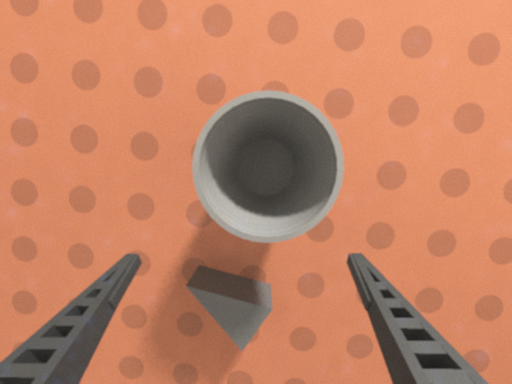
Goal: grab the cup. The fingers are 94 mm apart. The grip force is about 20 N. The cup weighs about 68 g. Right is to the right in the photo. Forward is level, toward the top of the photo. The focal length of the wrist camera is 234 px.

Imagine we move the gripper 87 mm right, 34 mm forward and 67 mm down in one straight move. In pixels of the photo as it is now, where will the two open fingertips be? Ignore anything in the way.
(305, 176) and (440, 174)

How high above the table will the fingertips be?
48 mm

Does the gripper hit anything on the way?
Yes.

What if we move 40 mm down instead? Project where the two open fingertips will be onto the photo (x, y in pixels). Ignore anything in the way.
(173, 232) and (324, 232)

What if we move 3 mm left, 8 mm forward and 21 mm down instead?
(155, 228) and (328, 227)
